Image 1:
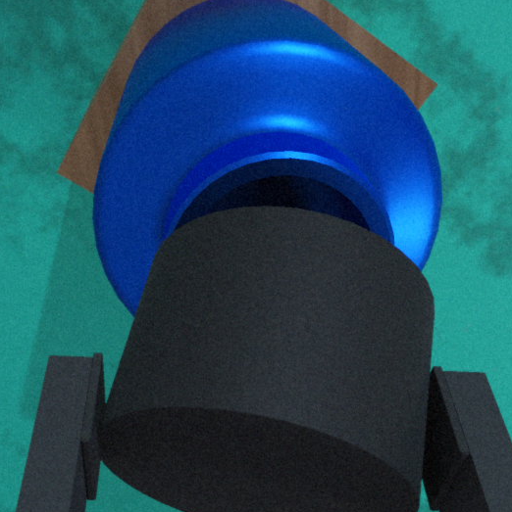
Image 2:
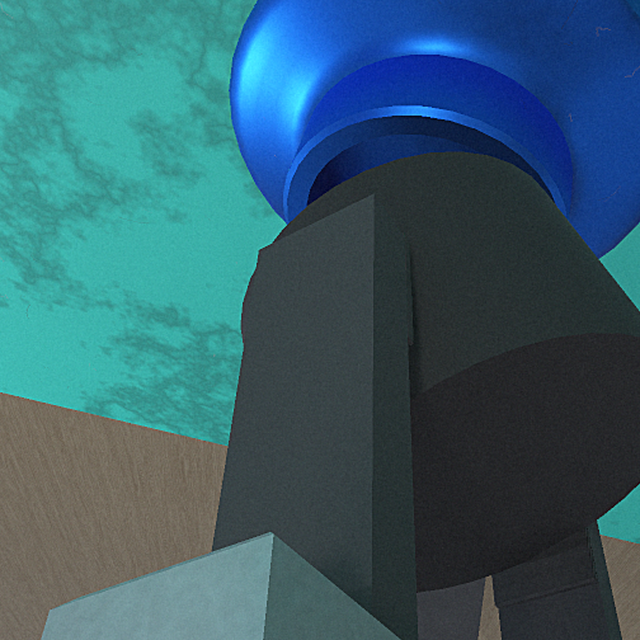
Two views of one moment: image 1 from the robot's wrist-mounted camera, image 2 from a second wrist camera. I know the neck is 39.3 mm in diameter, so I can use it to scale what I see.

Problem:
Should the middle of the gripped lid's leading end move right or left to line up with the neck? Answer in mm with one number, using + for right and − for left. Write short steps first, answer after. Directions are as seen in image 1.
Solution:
Leading end at x=287, y=303, neck at x=278, y=269
Gap along the axis ≈ 11.9 mm
Pushed straight on, it lands at x=278, y=269
Its miss has a component of 0.1 px left
Scale that way ≈ 6.02 px/mm
Offset = 0.1 / 6.02 = 0.0 mm
So: 0.0

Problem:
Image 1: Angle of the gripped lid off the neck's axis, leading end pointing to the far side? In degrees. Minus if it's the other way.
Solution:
-23
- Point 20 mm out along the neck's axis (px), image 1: x=294, y=329
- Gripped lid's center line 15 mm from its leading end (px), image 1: x=270, y=387
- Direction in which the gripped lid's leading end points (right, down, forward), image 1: [0.22, -0.85, 0.48]
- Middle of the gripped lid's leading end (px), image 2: x=405, y=296
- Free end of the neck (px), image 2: x=421, y=232
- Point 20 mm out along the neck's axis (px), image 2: x=394, y=343
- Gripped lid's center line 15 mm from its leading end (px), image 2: x=451, y=380
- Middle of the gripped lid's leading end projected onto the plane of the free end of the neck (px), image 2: x=421, y=232
